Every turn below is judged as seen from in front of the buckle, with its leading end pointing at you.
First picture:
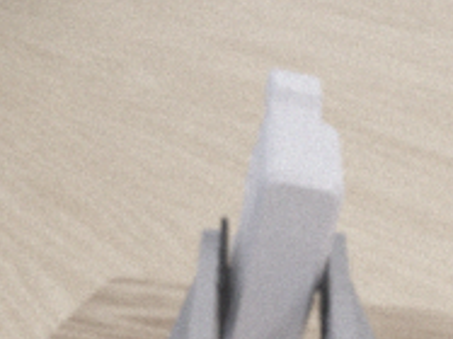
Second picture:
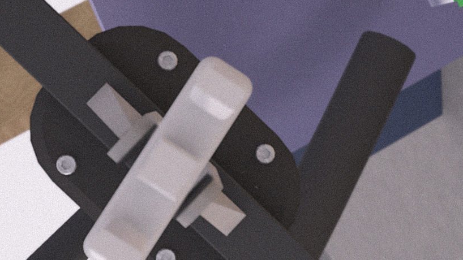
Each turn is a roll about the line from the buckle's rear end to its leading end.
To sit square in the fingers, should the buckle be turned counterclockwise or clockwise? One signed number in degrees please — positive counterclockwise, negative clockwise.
-11
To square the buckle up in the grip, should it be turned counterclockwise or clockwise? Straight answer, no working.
Clockwise
